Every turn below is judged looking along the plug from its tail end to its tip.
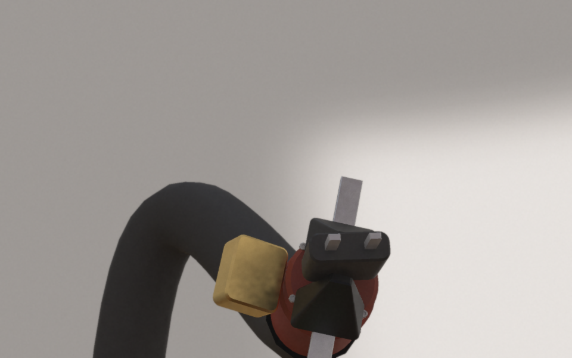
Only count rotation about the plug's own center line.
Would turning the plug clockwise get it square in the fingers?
No
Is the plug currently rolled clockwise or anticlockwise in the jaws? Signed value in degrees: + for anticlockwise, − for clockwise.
-14.5
